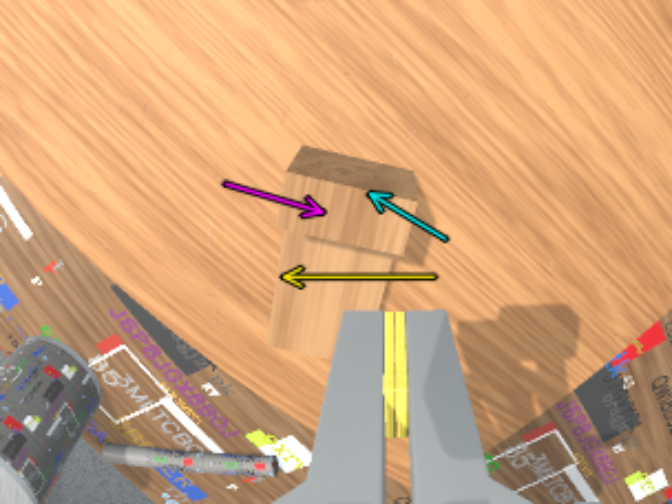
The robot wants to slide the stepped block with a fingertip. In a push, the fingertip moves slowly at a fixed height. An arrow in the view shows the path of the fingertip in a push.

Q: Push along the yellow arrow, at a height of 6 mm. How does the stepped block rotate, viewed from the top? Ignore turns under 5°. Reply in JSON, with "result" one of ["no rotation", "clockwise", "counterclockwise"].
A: {"result": "clockwise"}

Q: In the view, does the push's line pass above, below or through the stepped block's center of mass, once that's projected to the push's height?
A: Below it

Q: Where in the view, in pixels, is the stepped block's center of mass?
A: (339, 241)
